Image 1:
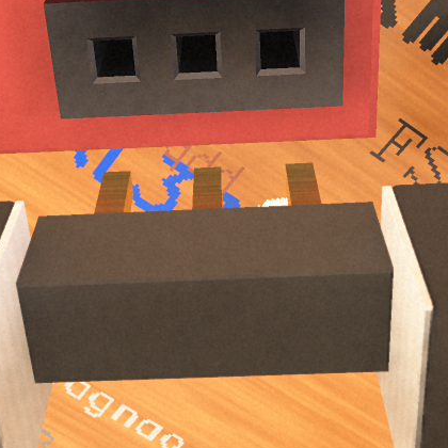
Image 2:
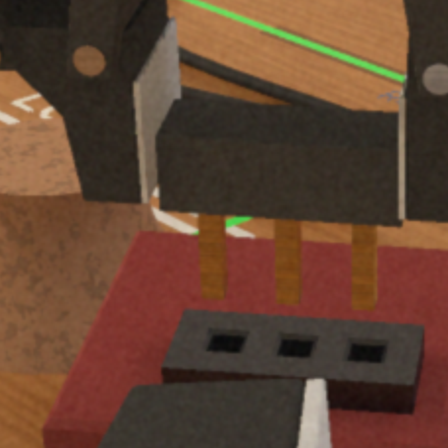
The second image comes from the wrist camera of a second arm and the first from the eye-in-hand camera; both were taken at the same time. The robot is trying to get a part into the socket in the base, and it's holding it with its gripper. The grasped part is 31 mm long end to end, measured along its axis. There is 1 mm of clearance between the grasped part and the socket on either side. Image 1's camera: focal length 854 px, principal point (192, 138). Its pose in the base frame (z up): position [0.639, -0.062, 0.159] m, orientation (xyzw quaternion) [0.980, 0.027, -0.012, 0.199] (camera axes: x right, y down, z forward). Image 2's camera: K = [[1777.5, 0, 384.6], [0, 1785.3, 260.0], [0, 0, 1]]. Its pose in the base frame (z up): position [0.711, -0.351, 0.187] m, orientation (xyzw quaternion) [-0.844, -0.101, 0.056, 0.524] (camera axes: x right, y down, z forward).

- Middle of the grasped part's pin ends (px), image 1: (208, 179)
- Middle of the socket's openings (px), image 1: (196, 56)
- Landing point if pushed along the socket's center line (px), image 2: (291, 383)

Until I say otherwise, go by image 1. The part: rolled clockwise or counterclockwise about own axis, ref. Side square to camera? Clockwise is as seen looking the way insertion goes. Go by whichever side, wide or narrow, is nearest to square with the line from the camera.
Counterclockwise
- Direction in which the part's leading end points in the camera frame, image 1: [0.02, -0.45, 0.89]
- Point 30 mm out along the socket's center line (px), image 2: (290, 188)
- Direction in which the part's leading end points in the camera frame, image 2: [-0.01, 0.86, 0.51]
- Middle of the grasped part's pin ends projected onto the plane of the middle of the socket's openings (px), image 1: (209, 124)
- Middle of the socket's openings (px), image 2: (295, 345)

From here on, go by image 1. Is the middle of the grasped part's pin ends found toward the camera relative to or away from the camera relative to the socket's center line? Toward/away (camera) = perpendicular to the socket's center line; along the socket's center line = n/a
Away

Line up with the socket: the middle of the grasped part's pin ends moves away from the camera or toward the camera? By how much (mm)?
Toward, 11 mm
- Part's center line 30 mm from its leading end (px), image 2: (285, 127)
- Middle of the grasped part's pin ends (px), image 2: (289, 298)
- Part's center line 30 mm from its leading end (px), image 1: (206, 325)
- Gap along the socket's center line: 16 mm
